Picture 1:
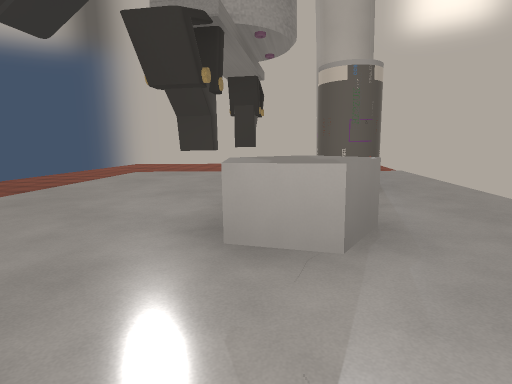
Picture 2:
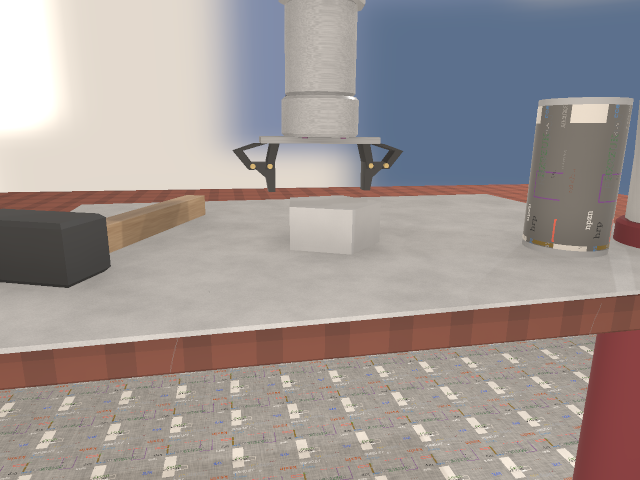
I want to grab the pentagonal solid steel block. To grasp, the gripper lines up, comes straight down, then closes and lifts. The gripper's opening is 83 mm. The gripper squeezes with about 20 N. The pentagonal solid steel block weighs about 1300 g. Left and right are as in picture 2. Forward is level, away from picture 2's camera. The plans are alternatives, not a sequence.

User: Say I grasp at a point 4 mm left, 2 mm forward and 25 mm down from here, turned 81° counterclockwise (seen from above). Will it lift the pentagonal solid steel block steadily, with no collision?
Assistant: No

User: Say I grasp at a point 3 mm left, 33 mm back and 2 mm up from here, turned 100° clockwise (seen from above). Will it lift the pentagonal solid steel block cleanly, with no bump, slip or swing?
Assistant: No.

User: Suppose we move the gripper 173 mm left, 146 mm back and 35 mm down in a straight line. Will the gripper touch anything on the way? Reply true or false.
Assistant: true
